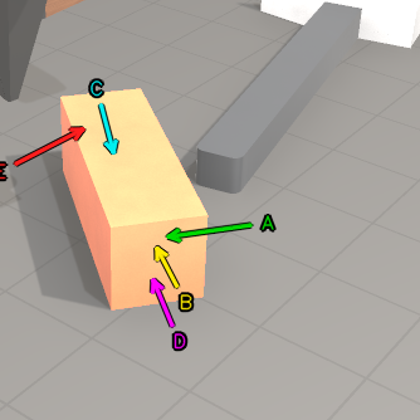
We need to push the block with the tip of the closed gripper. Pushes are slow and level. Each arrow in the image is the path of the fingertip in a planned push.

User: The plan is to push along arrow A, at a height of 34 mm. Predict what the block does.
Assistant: It slides, and turns clockwise by about 15° (seen from above).
